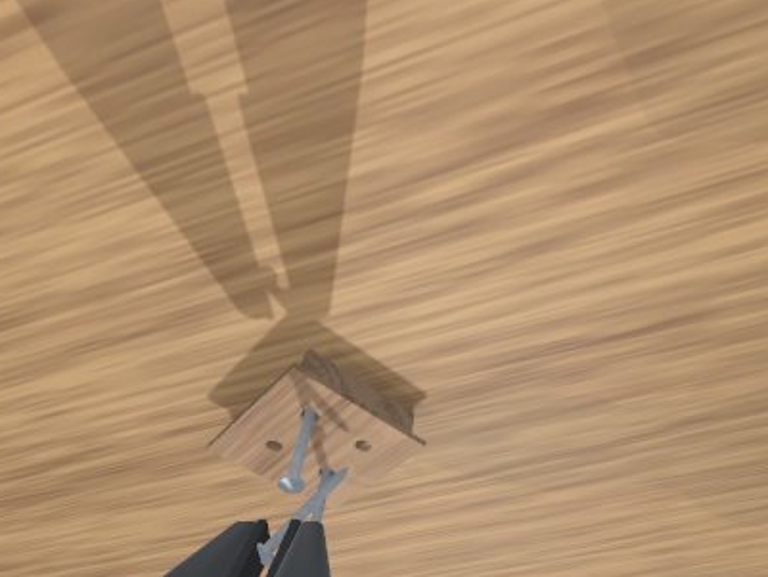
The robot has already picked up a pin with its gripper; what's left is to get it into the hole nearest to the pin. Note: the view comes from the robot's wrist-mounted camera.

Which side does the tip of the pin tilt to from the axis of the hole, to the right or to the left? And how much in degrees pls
right, 27 degrees
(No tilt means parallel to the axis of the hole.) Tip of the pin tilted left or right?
Right
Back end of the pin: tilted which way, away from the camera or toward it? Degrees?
Toward the camera, 4°
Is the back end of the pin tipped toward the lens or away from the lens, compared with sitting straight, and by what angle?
Toward the lens, 4°
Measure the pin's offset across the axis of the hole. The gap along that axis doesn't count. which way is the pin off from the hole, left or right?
left
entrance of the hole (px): (362, 446)
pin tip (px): (348, 466)
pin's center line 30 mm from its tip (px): (272, 544)
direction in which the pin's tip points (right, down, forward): [0.41, -0.52, 0.75]
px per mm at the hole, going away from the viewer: 2.3
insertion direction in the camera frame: [-0.01, -0.72, 0.70]
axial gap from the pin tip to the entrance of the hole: 7.0 mm
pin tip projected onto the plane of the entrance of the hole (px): (352, 446)
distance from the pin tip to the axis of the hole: 2.9 mm
